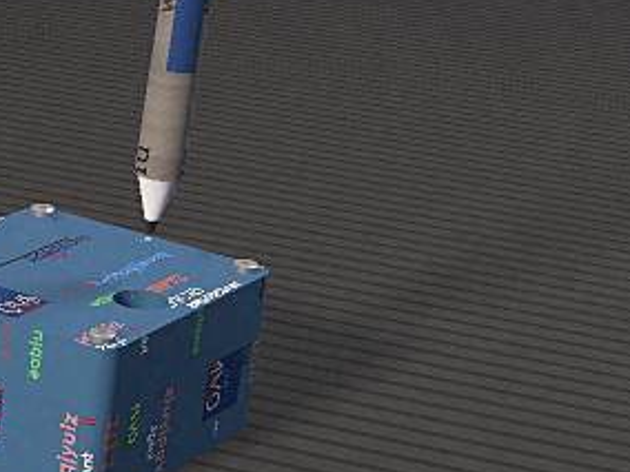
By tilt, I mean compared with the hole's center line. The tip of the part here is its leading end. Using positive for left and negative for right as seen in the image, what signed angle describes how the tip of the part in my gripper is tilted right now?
2°
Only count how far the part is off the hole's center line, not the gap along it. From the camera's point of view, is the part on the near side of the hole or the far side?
The far side.
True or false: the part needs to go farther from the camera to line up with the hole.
False
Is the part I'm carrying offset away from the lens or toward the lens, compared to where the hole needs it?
It's offset away from the lens.
